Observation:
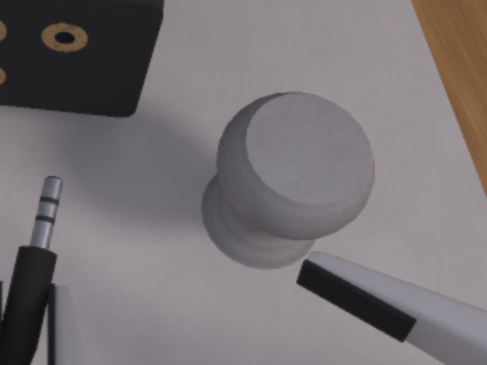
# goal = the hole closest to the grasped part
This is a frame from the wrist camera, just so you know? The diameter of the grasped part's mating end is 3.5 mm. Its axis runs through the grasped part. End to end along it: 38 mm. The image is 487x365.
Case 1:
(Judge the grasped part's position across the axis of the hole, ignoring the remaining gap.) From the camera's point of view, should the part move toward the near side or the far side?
Toward the near side.
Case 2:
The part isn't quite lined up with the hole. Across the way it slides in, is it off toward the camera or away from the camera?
away
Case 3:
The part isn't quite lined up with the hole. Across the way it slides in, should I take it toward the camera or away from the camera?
toward
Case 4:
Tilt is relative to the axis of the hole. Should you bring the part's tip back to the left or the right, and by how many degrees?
The left, 7°
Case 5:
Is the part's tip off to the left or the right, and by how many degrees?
The right, 7°
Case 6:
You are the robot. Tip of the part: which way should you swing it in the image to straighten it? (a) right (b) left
b
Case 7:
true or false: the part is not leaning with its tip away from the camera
true
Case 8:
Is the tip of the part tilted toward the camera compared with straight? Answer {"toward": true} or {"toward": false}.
{"toward": true}
